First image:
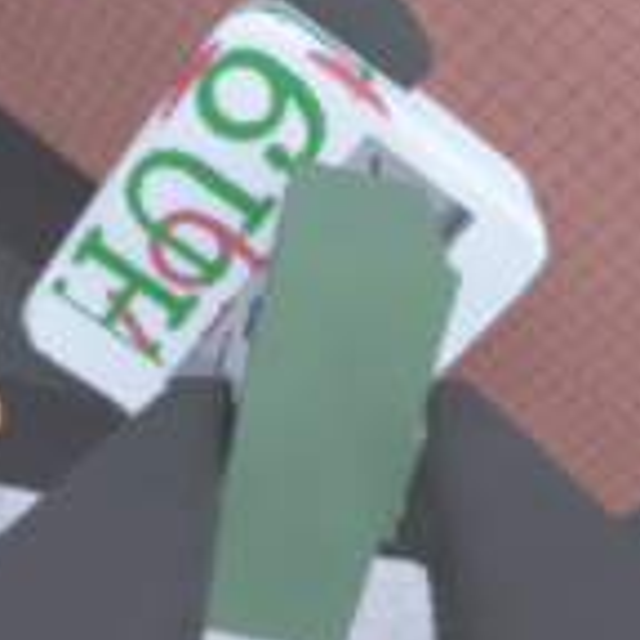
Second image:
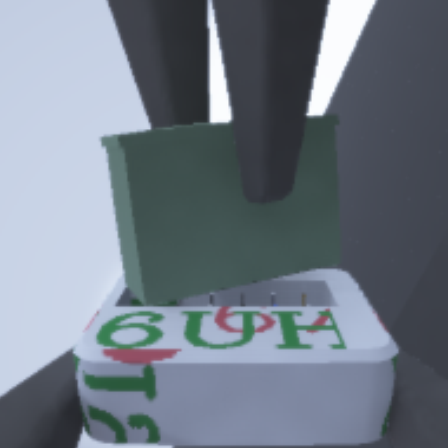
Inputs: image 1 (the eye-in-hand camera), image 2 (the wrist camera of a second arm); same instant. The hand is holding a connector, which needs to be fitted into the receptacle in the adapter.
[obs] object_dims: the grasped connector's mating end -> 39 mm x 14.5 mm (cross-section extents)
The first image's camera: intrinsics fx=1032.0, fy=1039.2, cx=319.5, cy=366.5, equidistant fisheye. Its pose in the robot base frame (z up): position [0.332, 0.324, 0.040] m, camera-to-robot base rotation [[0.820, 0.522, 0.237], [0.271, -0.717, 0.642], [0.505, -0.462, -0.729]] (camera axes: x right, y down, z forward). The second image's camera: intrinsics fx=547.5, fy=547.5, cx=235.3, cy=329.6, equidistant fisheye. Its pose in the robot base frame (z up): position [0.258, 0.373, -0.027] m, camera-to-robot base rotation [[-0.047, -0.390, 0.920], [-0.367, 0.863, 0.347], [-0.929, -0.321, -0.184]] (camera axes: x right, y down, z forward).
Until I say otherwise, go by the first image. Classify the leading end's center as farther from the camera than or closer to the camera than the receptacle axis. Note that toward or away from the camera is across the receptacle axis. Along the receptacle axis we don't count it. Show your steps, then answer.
The first image: leading end at [317, 335], receptacle at [311, 303]
The second image: leading end at [234, 274], receptacle at [226, 292]
Let g be the gap along the axis, d the offset away from the first image's camera, and s the offset to the right in the first image
s ≈ 1.2 mm
In the first image it looks 3.3 mm out along the axis: 0.45 g + 0.89 d - 0.01 s = 3.3
In the second image it looks 3.3 mm out along the axis: 0.95 g + 0.16 d + 0.29 s = 3.3
Solving: g = 2.7 mm, d = 2.4 mm
Answer: farther

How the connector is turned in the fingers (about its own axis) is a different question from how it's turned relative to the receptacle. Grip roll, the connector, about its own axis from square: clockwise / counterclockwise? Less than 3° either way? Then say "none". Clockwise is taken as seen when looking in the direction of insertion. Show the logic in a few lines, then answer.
Across its leading end, its midline runs from [254, 321] to [380, 348]
Square in the fingers, that would run from [253, 334] to [382, 336]
So it's rolled about 13° clockwise
Answer: clockwise

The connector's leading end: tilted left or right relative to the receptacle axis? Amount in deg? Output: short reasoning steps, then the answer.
Leading end at [317, 335]
20 mm back along its center line: [315, 422]
If it were straight, that would be at [303, 434]
The difference has a component of 10.2 px right
At about 10.51 px/mm, that's 10.2 / 10.51 = 1.0 mm
Its rear end leans asin(1.0 / 20) = 3° that way, so its leading end points left
Answer: left, 3°

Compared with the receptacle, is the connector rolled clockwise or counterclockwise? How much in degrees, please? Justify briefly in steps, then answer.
Across its leading end, its midline runs from [254, 321] to [380, 348]
Matched to the receptacle, that would run from [265, 298] to [368, 370]
So it's rolled about 24° counterclockwise
Answer: counterclockwise, 24°

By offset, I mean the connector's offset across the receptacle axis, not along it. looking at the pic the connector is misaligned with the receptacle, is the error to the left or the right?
to the right

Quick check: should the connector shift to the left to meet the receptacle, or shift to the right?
It should shift to the left.

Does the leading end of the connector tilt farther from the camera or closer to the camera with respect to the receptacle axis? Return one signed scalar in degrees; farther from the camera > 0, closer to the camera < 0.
4

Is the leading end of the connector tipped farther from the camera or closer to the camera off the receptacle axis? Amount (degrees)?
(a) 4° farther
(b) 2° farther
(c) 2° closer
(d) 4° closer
a
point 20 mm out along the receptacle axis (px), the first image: [296, 396]
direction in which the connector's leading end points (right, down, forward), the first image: [0.01, -0.44, 0.90]
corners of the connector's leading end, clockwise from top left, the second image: [125, 286], [302, 249], [341, 264], [145, 308]
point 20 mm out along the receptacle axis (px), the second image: [226, 185]
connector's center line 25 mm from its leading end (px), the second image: [222, 142]
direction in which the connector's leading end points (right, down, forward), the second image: [0.09, 0.92, 0.38]
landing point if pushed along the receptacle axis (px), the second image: [234, 288]
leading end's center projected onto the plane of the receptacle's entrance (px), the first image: [319, 323]

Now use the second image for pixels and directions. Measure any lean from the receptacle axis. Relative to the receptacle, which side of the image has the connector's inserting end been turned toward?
Right

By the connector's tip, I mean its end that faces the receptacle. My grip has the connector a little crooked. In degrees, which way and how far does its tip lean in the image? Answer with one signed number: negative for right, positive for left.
-5°
